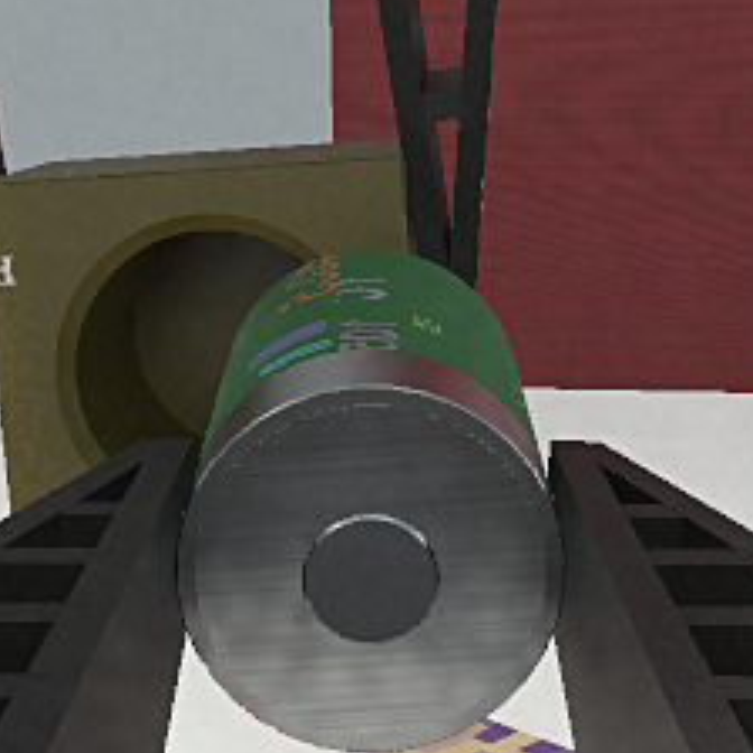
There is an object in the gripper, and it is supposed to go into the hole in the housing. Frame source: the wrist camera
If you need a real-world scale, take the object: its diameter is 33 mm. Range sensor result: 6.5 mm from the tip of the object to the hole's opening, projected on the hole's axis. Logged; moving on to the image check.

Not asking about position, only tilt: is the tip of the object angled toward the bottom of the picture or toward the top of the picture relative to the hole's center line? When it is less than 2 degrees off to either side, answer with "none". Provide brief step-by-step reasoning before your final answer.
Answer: Tip at [371, 393]
50 mm back along its center line: [371, 534]
If it were straight, that would be at [327, 492]
The difference has a component of 42.0 px toward the bottom of the picture
At about 10.92 px/mm, that's 42.0 / 10.92 = 3.8 mm
Its rear end leans asin(3.8 / 50) = 4° that way, so its tip points toward the top of the picture
=> up
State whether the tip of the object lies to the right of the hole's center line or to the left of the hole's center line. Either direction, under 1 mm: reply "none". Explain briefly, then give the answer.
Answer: Tip at [371, 393], hole at [214, 376]
Gap along the axis ≈ 6.5 mm
Pushed straight in, it lands at [375, 383]
Its miss has a component of 161.0 px to the right
Scale that way ≈ 8.57 px/mm
Offset = 161.0 / 8.57 = 18.8 mm
=> right
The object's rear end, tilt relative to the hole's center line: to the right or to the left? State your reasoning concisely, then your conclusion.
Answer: Tip at [371, 393]
50 mm back along its center line: [371, 534]
If it were straight, that would be at [327, 492]
The difference has a component of 43.0 px to the right
At about 11.19 px/mm, that's 43.0 / 11.19 = 3.8 mm
Its rear end leans asin(3.8 / 50) = 4° that way, so its tip points to the left
=> right
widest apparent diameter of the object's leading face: 292 px
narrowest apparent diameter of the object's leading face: 281 px
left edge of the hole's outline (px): [71, 375]
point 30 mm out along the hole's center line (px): [169, 426]
